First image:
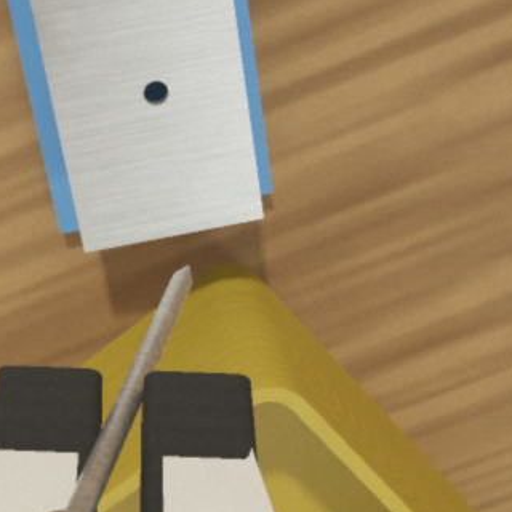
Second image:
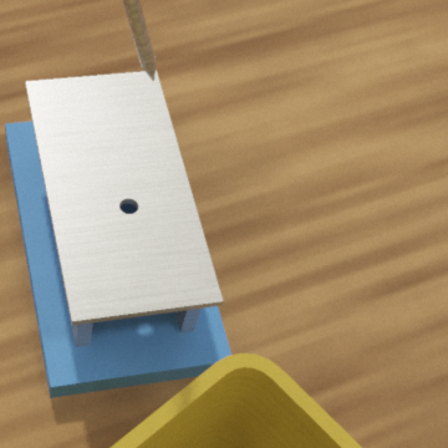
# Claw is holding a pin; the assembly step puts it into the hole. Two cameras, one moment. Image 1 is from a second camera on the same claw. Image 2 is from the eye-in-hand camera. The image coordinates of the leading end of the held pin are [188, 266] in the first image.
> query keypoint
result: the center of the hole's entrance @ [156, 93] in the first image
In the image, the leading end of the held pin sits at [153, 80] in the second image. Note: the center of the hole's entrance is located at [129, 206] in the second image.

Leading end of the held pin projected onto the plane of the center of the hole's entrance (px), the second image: [128, 236]
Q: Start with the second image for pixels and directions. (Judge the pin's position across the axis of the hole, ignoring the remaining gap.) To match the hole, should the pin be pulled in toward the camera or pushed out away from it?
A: Pushed out
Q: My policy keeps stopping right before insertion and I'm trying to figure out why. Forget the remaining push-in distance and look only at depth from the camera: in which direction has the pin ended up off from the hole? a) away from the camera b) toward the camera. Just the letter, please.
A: b
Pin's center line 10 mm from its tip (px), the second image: [139, 31]
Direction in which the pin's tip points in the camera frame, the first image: [0.26, -0.39, 0.88]
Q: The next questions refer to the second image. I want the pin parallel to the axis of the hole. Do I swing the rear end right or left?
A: Right
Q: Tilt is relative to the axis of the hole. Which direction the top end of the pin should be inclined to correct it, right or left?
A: It should be inclined to the right.
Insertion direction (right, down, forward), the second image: [-0.09, 0.50, 0.86]
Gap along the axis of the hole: 43.0 mm
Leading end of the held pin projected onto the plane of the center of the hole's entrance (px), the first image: [153, 138]
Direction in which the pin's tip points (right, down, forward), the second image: [0.23, 0.51, 0.83]
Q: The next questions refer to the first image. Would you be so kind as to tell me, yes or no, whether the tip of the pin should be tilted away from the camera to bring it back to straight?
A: No
